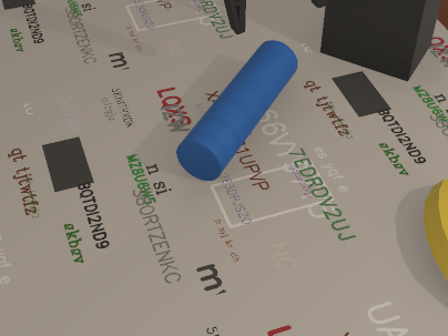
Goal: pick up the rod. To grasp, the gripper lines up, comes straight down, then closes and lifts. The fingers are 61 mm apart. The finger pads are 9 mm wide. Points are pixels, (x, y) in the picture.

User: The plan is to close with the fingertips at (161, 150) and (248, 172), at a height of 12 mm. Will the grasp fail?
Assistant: No.
